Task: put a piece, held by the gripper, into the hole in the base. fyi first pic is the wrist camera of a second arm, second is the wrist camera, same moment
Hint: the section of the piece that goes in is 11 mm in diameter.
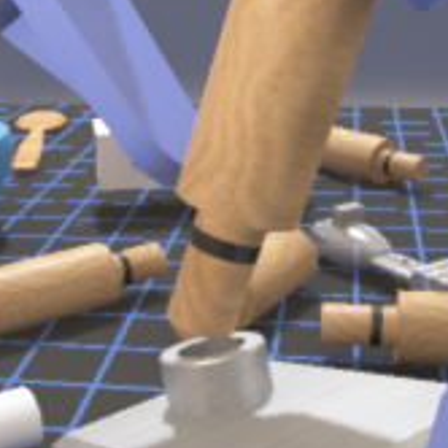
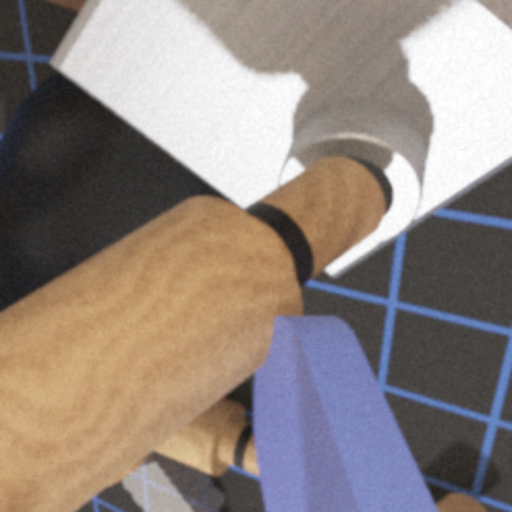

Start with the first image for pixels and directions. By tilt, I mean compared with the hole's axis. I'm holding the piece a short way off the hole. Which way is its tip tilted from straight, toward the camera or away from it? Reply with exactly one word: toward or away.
away
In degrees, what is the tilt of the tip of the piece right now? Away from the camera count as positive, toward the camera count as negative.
+10°
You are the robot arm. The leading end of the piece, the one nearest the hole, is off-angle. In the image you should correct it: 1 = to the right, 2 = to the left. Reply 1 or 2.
1
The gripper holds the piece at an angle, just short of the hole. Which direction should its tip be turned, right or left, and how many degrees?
Right, 27 degrees
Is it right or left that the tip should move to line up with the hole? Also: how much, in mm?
1.2 mm right
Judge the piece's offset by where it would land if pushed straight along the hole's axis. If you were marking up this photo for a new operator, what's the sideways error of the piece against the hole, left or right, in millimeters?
Left, 1.2 mm
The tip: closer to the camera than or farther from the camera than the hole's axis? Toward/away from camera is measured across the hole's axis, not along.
Closer
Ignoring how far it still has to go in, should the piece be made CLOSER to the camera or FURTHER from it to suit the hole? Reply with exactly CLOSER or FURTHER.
FURTHER
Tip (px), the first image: (199, 325)
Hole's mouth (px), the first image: (211, 346)
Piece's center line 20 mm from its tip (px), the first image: (237, 207)
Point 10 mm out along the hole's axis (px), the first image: (199, 287)
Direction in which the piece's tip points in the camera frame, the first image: [-0.28, 0.89, 0.35]
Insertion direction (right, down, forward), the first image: [0.19, 0.96, 0.22]
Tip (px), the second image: (346, 196)
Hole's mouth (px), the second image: (346, 194)
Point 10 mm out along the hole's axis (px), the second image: (333, 243)
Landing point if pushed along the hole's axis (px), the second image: (352, 174)
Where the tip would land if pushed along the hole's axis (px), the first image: (204, 352)
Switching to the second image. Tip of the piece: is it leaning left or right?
Right.
